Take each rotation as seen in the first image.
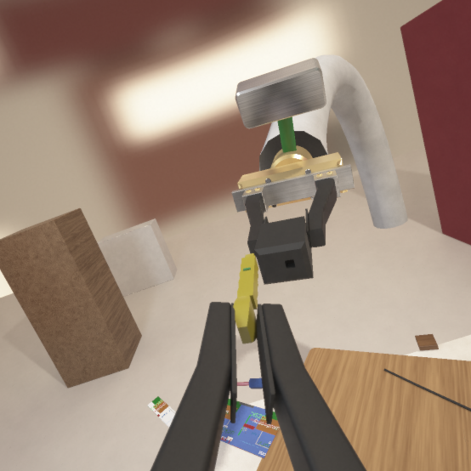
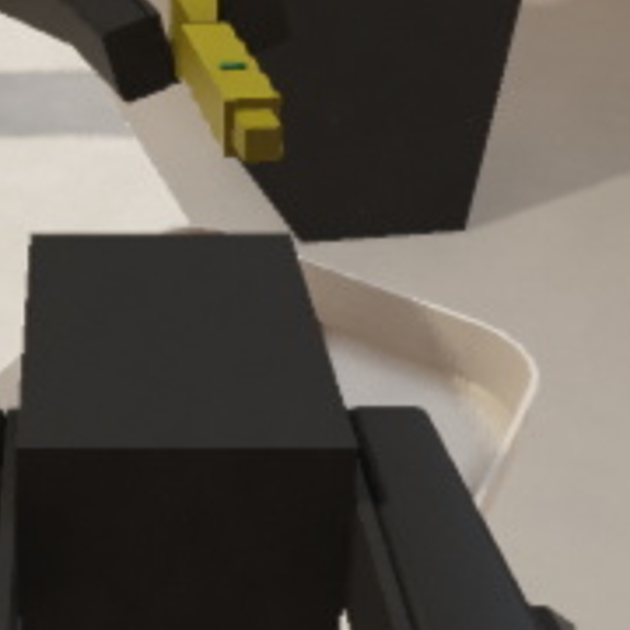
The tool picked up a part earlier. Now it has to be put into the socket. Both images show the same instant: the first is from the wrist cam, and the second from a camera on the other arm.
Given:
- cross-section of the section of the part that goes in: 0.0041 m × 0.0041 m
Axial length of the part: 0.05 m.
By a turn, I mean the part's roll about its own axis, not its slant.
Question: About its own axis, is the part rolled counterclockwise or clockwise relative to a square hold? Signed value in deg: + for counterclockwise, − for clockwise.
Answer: 18
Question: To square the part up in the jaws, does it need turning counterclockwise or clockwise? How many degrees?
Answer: Clockwise, 18°
